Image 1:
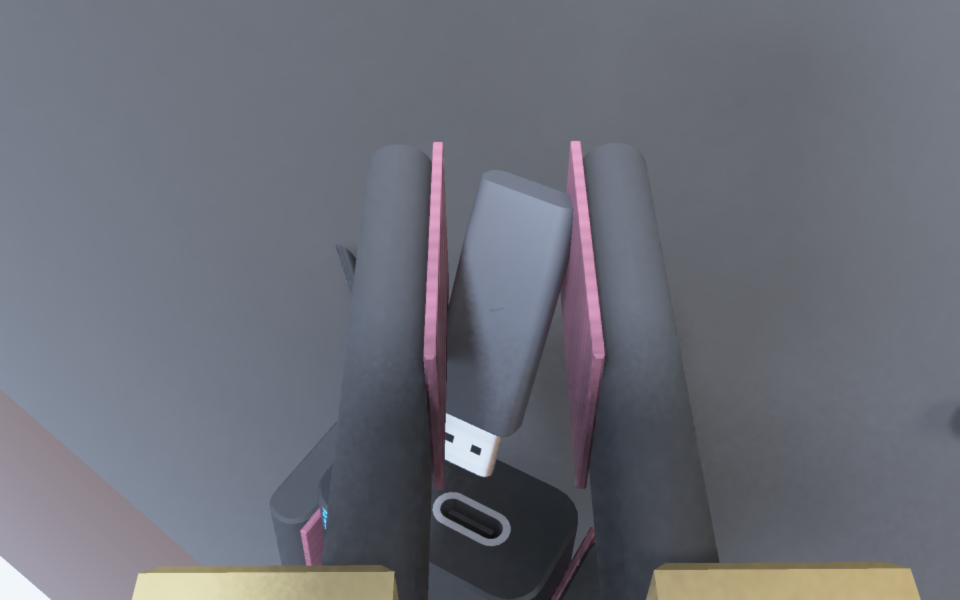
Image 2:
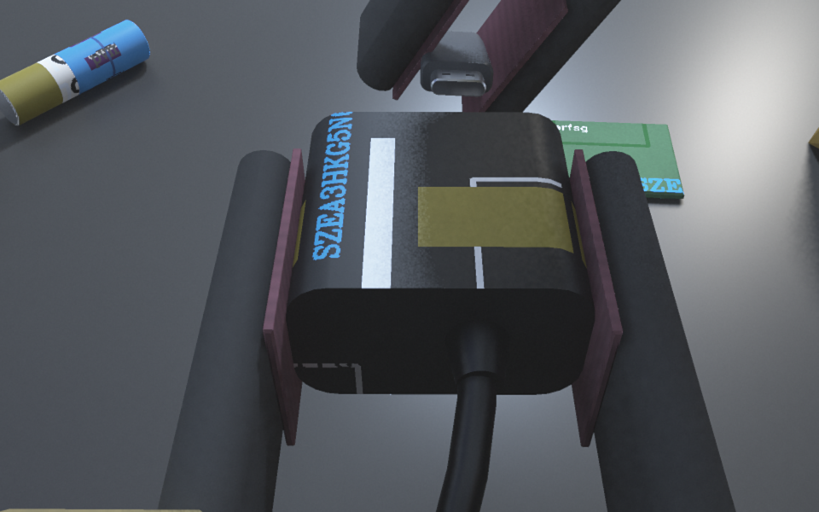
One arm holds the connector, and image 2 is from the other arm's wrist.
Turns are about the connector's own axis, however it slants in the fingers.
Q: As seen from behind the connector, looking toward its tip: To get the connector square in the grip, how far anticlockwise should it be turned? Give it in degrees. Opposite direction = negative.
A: 25
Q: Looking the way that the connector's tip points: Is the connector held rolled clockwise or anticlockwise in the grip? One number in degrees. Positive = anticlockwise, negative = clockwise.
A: -25
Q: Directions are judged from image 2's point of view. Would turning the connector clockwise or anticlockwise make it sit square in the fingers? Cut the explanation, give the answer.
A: clockwise
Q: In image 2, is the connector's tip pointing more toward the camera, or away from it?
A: toward
